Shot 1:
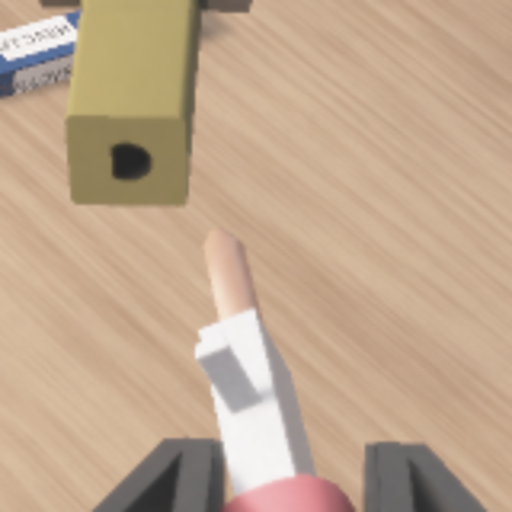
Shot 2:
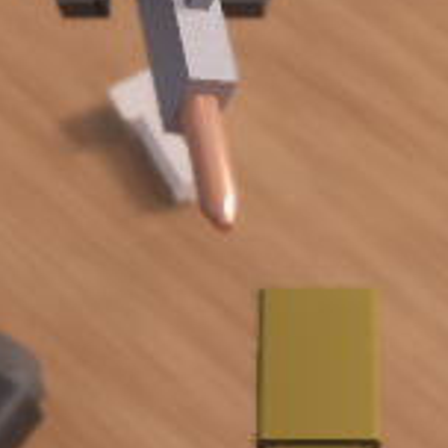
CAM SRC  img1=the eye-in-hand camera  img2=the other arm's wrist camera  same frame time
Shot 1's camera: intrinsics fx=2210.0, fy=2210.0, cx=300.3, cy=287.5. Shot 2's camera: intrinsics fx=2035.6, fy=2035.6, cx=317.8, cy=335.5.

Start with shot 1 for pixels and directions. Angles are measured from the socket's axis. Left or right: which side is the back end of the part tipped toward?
Right
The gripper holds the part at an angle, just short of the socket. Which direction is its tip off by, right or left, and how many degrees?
Left, 12 degrees
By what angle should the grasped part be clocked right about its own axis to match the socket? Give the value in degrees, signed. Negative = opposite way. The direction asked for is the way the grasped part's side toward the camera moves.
21
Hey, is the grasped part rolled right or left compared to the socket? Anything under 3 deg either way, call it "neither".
left
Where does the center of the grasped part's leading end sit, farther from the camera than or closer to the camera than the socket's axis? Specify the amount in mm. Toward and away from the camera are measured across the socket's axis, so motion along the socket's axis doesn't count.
closer, 1 mm
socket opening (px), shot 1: [127, 162]
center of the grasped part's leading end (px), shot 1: [218, 235]
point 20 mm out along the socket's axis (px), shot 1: [111, 309]
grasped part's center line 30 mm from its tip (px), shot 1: [275, 479]
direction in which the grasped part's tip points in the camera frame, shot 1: [-0.18, -0.69, 0.70]
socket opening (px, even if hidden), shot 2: [318, 318]
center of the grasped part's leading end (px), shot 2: [225, 228]
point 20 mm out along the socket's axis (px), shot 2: [318, 149]
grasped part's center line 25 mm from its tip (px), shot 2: [183, 33]
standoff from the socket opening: 10 mm
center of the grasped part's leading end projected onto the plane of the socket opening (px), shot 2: [223, 316]
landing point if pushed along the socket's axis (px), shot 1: [222, 162]
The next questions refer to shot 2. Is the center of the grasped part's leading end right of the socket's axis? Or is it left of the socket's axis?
left
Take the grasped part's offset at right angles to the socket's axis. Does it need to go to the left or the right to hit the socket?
right
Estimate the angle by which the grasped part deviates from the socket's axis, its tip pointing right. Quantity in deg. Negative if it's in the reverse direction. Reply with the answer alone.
12
